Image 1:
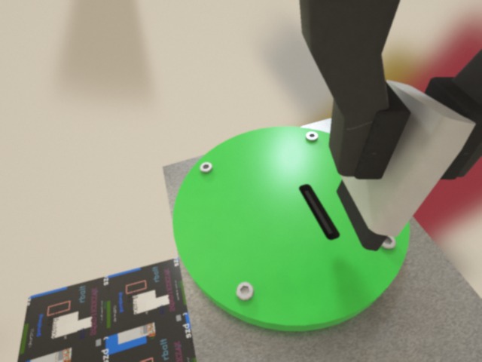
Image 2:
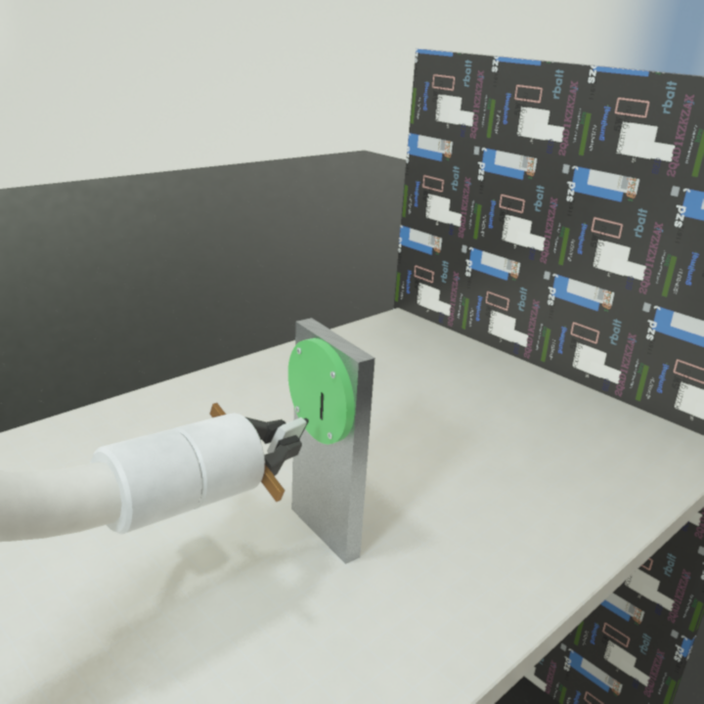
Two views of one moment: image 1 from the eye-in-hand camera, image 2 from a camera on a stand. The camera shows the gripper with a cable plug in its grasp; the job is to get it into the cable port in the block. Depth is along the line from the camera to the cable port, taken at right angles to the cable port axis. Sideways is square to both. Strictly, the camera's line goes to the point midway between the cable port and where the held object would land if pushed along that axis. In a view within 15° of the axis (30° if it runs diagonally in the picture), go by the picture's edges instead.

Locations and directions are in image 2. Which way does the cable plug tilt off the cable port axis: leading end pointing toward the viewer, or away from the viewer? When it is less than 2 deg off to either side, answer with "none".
away

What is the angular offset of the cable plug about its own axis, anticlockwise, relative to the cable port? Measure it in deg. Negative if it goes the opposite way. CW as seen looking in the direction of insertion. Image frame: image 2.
-18

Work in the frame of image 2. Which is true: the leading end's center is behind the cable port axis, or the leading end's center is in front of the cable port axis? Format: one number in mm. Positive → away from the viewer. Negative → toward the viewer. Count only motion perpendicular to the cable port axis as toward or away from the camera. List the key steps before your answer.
Image 2: leading end at (301, 430), cable port at (321, 406)
Image 1: leading end at (354, 217), cable port at (317, 209)
Let g be the gap along the axis, d the offset away from image 2's camera, and s the offset downward in image 2
s ≈ 16.3 mm
In image 2 it looks 25.1 mm out along the axis: 0.87 g + 0.5 d - 0.01 s = 25.1
In image 1 it looks 0.2 mm out along the axis: 0.56 g - 0.79 d - 0.26 s = 0.2
Solving: g = 22.9 mm, d = 10.6 mm
Final answer: 10.6

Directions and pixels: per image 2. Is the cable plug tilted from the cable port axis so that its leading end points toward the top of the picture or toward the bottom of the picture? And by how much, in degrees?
4 deg up

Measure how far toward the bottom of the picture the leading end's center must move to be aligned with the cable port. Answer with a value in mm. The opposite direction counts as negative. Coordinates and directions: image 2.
-16.3

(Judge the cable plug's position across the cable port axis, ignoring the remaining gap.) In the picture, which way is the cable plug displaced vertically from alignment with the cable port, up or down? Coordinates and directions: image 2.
Down
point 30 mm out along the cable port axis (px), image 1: (327, 164)
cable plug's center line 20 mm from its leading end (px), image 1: (383, 167)
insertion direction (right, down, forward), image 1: [0.10, 0.63, 0.77]
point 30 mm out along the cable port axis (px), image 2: (295, 414)
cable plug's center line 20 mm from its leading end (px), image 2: (289, 435)
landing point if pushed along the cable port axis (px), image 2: (321, 424)
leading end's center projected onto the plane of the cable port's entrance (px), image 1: (342, 247)
